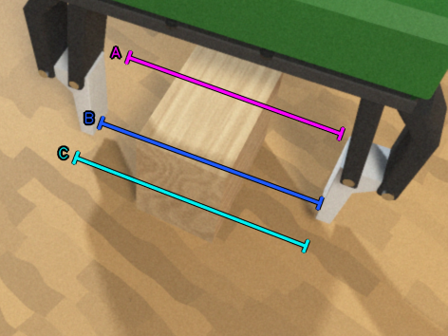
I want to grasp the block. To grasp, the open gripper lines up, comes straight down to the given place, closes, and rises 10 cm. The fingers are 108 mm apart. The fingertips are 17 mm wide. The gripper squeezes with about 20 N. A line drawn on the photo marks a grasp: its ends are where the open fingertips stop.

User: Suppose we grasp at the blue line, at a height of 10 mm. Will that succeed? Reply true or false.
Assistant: true
